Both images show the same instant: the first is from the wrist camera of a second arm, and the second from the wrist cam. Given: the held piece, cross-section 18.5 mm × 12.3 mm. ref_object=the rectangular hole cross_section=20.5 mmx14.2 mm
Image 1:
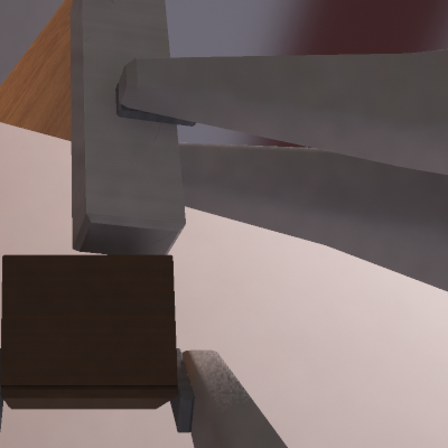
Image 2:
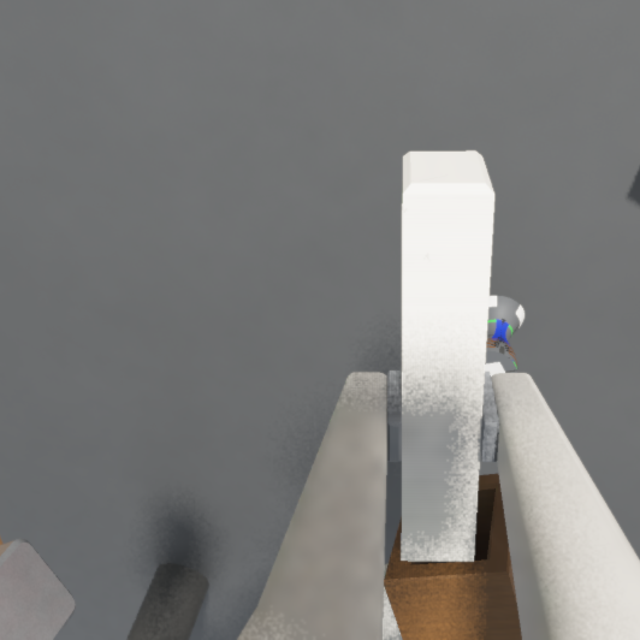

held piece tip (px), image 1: [127, 242]
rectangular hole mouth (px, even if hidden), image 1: [84, 271]
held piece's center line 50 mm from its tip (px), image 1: [118, 47]
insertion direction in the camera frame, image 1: [0.00, 0.97, -0.22]
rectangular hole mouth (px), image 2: [454, 522]
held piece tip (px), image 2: [435, 528]
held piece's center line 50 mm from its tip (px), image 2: [442, 275]
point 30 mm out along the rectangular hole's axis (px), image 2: [415, 388]
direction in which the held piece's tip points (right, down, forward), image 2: [0.01, 0.90, 0.45]
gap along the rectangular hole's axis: 5.3 mm
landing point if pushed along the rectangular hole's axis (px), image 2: [442, 551]
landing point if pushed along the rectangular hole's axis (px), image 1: [128, 269]

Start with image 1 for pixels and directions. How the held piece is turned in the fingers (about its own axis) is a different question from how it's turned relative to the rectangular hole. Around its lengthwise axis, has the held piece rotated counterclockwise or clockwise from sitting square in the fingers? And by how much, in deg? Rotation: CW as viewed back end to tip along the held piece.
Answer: 0°

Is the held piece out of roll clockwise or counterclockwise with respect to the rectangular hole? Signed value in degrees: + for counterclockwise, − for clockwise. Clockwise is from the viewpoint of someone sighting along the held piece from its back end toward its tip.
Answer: 10

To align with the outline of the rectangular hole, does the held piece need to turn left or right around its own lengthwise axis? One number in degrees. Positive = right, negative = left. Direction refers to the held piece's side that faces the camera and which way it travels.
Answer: -10

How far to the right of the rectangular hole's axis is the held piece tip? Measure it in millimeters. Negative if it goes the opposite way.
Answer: 8.1

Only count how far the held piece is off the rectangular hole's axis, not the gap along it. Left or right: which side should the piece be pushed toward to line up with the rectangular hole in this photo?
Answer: left

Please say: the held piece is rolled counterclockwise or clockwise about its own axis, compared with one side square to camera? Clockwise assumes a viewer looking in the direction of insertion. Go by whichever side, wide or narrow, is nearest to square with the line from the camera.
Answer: counterclockwise

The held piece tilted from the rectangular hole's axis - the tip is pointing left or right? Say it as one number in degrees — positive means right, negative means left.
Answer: 1

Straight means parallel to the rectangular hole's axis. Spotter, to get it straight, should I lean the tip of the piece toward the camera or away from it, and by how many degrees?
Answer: Away from the camera, 15°

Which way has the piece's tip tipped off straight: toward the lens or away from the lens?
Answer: Toward the lens, by 15°.

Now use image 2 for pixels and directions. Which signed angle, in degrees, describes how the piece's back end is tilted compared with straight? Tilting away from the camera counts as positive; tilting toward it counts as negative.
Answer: -5°

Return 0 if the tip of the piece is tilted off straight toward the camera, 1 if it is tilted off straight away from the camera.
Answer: 1
